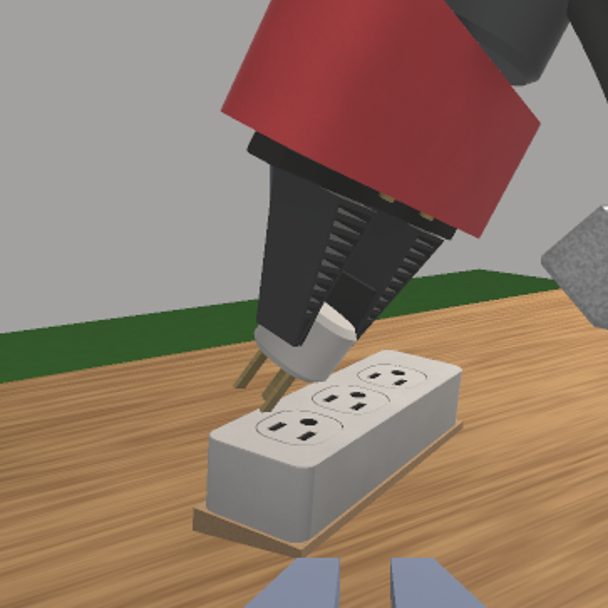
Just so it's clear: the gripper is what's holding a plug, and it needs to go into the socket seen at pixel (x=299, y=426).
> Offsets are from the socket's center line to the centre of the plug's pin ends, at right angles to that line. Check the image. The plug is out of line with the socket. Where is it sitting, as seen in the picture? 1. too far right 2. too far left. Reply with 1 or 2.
2
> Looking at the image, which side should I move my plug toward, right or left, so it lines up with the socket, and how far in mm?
Right, 15.0 mm
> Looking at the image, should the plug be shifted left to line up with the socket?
No
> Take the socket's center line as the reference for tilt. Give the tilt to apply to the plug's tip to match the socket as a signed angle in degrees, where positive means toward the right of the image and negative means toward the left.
+32°
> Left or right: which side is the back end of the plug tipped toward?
Right
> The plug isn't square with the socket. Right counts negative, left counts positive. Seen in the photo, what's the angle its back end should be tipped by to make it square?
32°
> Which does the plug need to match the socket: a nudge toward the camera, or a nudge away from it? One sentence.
It needs a nudge away from the camera.
